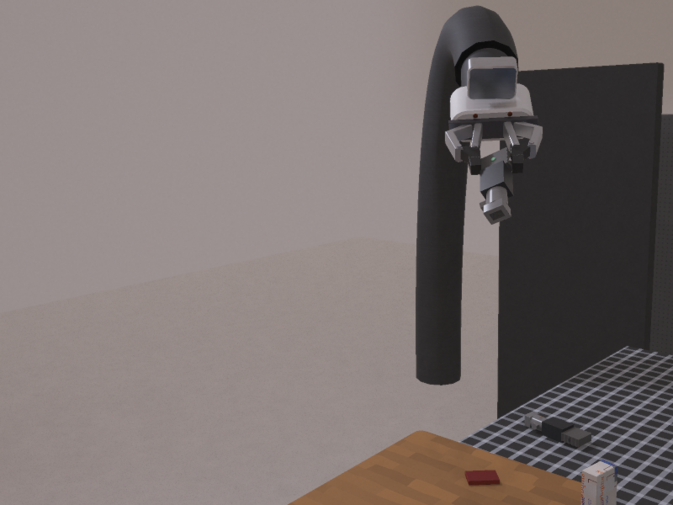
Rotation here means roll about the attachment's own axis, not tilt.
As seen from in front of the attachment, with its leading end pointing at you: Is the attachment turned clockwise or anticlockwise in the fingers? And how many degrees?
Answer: 28° anticlockwise
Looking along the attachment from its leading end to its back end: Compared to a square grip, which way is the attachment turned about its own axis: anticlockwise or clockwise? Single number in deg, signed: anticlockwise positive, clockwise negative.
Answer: 28
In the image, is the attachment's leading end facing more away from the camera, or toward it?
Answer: Toward
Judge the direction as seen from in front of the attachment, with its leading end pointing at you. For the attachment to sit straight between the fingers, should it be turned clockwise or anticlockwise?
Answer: Clockwise
